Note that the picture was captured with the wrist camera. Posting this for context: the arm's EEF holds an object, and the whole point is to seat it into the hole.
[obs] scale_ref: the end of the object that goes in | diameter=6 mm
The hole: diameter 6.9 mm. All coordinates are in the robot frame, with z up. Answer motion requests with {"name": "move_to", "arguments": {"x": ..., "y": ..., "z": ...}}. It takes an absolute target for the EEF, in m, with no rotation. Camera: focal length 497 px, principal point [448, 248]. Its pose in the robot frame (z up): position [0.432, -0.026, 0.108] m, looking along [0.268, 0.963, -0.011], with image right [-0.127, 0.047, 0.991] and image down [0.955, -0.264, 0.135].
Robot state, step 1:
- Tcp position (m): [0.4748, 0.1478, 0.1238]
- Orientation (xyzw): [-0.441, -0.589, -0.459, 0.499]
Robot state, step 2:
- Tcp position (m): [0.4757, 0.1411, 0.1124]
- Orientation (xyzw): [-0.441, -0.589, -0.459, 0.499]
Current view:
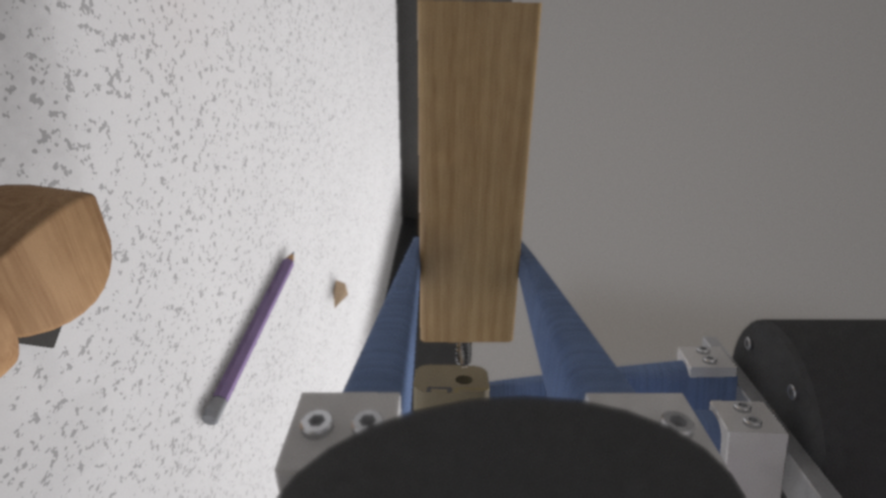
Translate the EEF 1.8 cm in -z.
{"name": "move_to", "arguments": {"x": 0.4757, "y": 0.1411, "z": 0.0944}}
